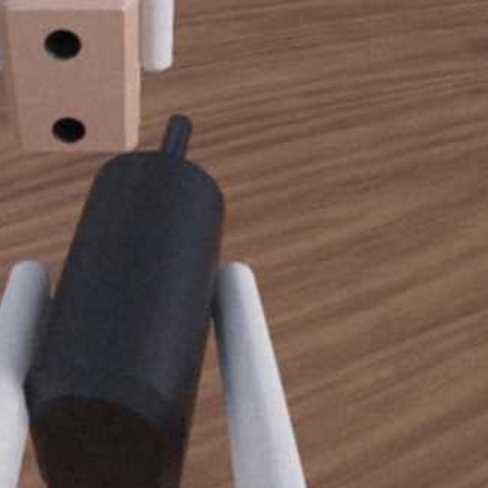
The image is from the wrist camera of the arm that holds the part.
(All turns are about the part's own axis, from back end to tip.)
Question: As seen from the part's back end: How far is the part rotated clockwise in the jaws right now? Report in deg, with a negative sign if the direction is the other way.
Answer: 0
